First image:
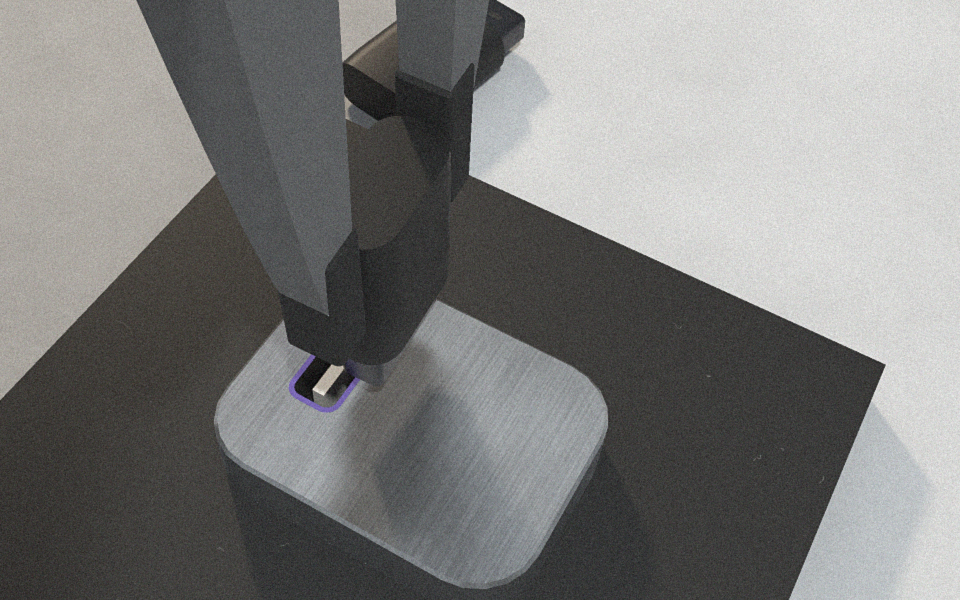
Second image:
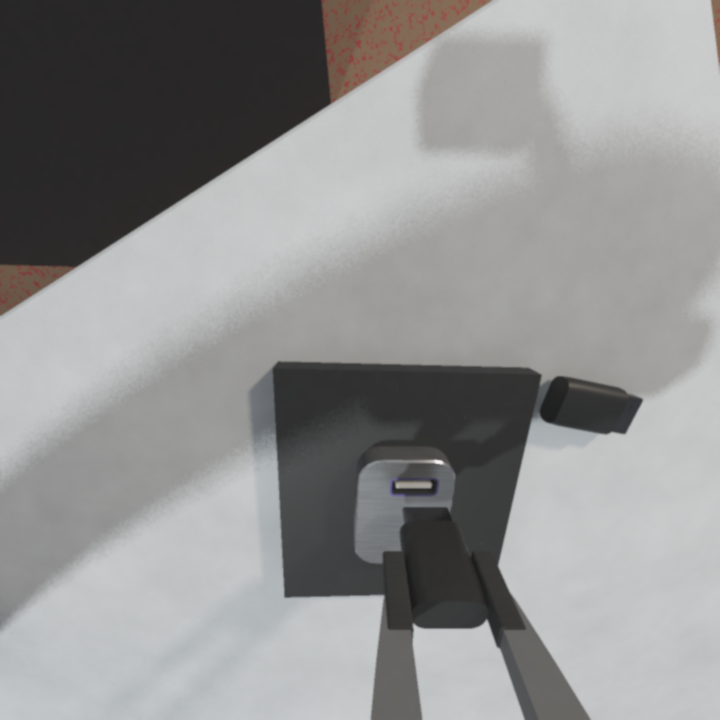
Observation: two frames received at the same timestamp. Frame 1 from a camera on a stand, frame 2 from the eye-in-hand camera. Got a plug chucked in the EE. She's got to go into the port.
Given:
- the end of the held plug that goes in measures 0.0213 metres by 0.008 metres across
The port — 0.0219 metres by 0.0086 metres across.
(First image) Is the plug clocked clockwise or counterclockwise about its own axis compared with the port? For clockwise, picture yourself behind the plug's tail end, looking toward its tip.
Counterclockwise

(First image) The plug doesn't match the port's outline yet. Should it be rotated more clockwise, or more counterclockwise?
It should be rotated more clockwise.

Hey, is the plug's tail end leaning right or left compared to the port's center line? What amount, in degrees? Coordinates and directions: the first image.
1° left

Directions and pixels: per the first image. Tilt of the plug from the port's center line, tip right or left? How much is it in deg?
1° right

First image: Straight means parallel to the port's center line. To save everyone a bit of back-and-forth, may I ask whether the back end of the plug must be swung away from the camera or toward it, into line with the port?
Away

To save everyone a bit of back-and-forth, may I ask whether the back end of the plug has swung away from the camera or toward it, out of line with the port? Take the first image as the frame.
Toward

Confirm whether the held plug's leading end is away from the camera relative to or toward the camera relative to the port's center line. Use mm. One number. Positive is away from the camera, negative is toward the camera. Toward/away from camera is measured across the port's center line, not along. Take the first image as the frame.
-1

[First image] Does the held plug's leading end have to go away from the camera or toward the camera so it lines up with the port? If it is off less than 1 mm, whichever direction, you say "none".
Away

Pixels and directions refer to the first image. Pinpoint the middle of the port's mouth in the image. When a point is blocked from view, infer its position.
(344, 355)

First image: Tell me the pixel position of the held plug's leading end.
(390, 332)

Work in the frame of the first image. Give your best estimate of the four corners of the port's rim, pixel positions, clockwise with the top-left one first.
(357, 303), (395, 323), (330, 411), (289, 389)

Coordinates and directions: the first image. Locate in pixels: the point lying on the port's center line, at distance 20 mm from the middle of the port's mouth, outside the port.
(338, 291)

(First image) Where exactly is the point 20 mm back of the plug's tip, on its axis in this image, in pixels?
(387, 270)

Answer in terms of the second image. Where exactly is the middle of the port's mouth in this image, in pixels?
(414, 487)

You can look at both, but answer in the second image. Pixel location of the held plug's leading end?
(424, 513)

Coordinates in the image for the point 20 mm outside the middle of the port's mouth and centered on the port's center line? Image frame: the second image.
(424, 519)

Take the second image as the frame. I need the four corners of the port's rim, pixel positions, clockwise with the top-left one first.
(392, 479), (437, 479), (435, 494), (391, 494)

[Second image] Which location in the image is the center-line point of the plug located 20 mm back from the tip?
(434, 551)

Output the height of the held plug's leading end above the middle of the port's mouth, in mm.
8

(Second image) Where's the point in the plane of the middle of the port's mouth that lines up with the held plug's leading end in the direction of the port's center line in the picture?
(420, 500)

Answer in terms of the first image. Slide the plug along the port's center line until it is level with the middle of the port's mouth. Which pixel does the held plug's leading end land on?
(391, 358)

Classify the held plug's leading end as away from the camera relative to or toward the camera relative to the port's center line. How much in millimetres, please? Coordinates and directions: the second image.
9 mm away
